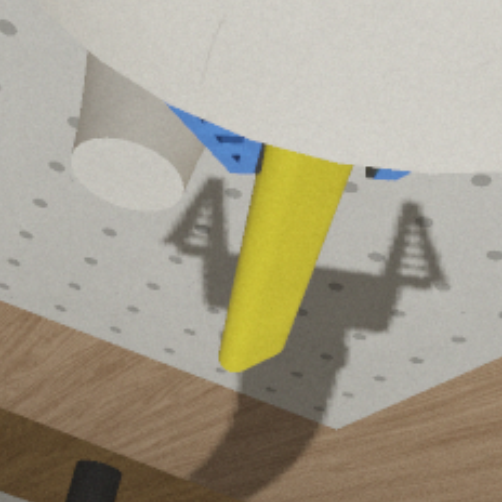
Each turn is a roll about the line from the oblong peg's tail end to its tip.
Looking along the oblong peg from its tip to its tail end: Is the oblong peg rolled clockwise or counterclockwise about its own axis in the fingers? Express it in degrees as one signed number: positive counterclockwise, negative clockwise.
-30
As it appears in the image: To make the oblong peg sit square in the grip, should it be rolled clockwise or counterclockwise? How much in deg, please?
30° clockwise
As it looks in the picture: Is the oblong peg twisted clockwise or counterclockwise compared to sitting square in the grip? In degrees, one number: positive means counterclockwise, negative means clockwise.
30
